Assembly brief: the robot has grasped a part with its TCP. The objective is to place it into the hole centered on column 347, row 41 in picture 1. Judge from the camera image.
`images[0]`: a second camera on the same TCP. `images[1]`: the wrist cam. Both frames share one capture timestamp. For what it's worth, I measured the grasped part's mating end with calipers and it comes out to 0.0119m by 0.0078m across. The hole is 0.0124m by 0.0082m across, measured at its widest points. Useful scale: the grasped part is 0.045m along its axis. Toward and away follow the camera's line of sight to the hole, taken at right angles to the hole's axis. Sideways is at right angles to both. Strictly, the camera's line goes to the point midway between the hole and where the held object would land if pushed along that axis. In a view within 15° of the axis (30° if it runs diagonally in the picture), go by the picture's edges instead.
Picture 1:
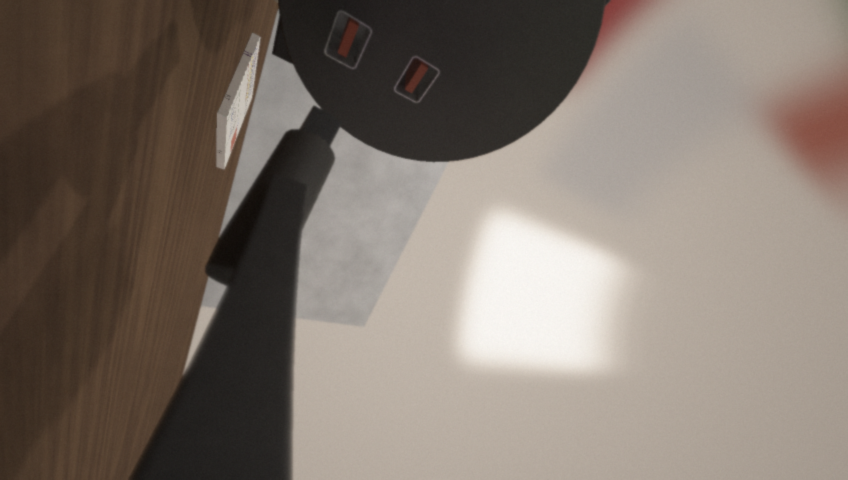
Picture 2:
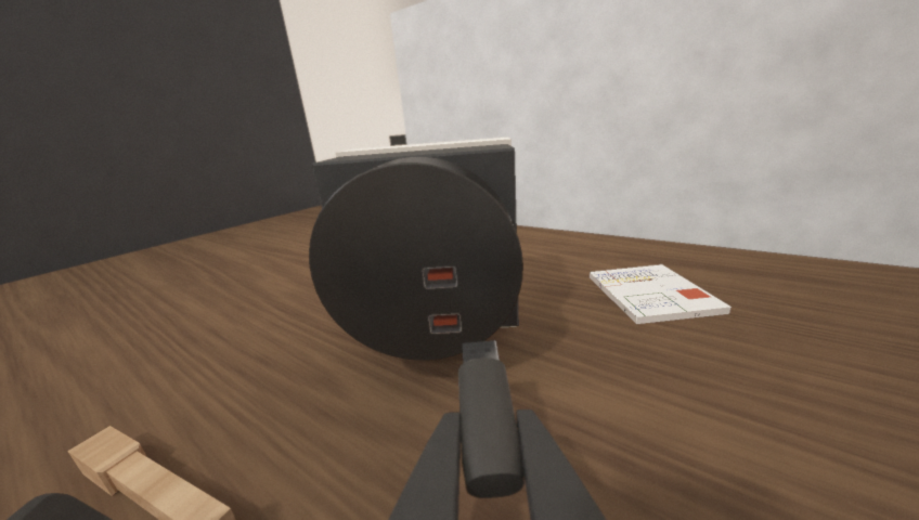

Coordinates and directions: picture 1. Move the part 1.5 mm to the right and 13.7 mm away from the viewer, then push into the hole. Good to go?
Not yet. That move goes the wrong way. Swing the part's tail end 11 deg to the right, pivoting on its tip. Move the part 1.5 mm to the right and 13.7 mm toward the viewer. Then slide it straight in.
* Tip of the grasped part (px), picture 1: (322, 127)
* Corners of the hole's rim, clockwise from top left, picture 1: (339, 10), (371, 29), (354, 68), (324, 53)
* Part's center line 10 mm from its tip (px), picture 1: (307, 153)
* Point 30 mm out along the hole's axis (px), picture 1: (330, 122)
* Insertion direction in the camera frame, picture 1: [-0.01, -0.88, 0.48]
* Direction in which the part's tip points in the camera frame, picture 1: [0.18, -0.84, 0.52]
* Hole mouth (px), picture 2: (445, 323)
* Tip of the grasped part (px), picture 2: (479, 349)
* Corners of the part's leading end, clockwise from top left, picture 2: (462, 342), (495, 339), (496, 355), (463, 358)
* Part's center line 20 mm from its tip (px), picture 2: (485, 397)
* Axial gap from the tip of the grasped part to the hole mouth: 18.7 mm
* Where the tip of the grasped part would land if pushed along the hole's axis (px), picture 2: (478, 321)
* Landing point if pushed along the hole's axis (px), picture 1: (332, 82)
